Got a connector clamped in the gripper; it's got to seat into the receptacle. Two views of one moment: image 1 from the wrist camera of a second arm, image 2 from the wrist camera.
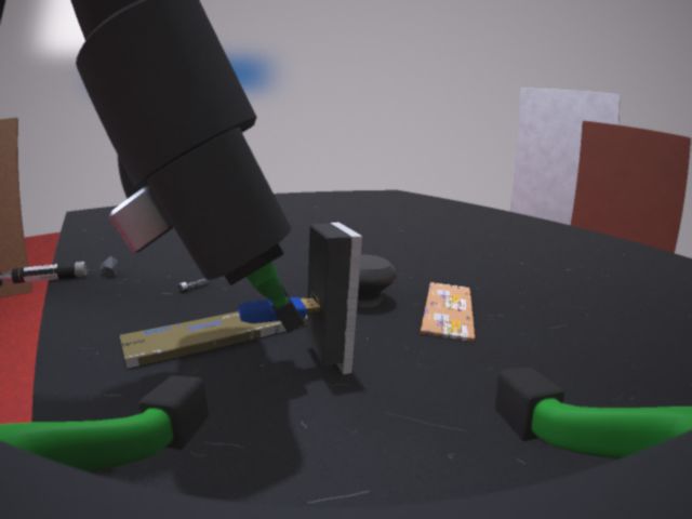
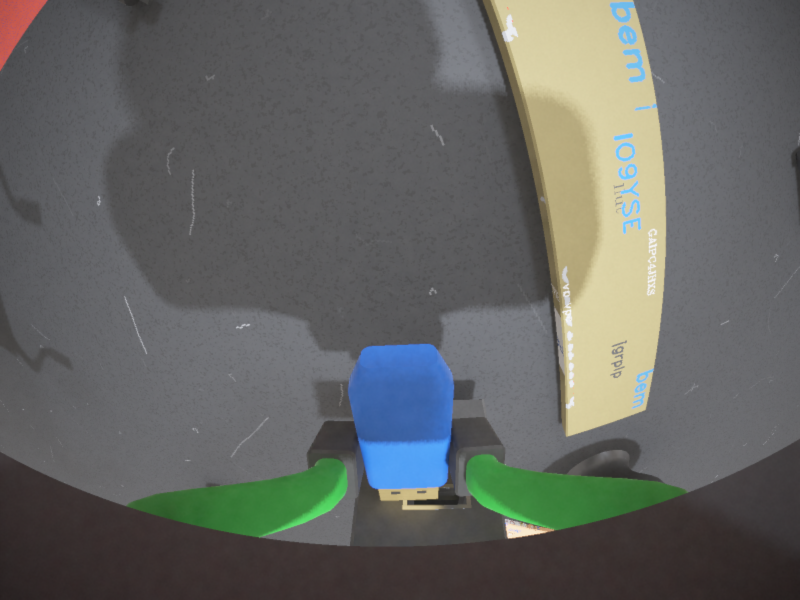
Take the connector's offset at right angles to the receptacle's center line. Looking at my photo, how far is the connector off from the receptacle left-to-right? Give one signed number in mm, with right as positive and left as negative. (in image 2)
-6.9 mm

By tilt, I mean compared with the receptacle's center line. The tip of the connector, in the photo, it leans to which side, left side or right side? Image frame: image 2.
right

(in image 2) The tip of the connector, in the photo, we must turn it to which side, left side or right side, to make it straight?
left

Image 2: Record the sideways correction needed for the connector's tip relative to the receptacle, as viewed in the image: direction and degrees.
Left, 1.7°

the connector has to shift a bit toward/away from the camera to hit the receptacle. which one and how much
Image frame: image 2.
toward, 0.7 mm
